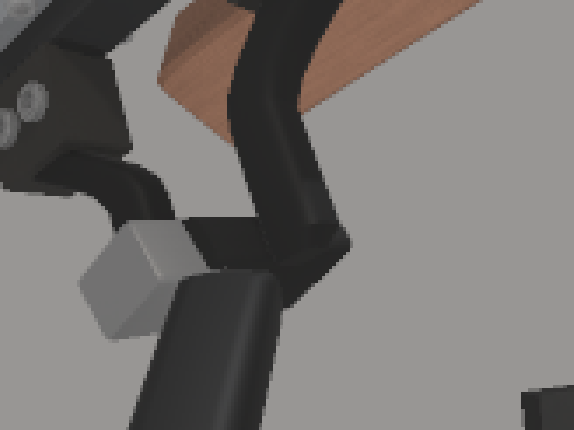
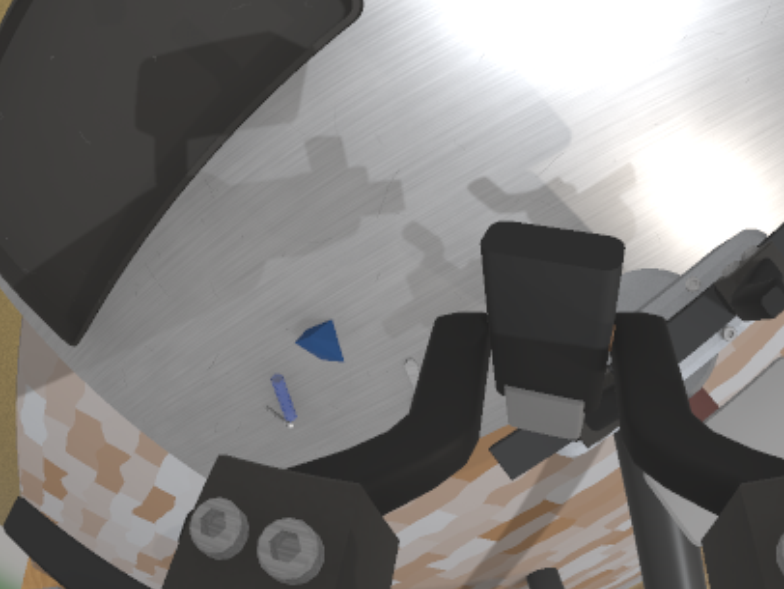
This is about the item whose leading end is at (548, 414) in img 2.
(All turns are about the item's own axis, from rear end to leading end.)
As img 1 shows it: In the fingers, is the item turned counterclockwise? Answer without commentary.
Yes
